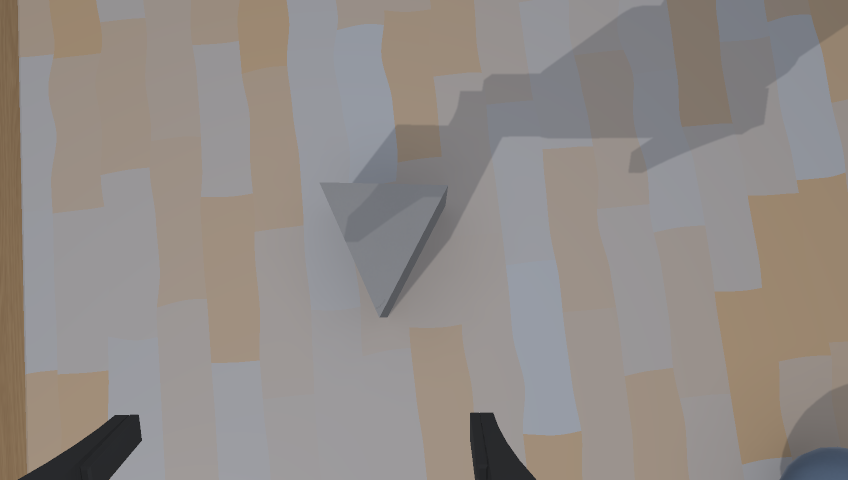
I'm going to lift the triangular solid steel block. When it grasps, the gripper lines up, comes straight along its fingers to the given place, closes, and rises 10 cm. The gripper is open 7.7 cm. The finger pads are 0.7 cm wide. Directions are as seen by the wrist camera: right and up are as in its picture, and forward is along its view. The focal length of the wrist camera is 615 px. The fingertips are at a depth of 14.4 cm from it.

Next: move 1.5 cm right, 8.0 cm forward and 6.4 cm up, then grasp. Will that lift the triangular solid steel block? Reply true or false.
true

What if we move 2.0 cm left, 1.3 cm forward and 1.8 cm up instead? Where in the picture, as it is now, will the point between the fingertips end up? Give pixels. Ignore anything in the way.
(237, 340)

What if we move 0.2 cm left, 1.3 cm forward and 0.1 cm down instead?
(305, 414)

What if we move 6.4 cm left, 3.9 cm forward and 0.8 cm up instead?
(115, 359)

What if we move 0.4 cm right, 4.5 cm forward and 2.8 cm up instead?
(345, 290)

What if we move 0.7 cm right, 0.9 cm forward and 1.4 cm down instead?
(341, 472)

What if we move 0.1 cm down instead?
(305, 428)

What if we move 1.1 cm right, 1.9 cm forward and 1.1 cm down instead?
(359, 447)
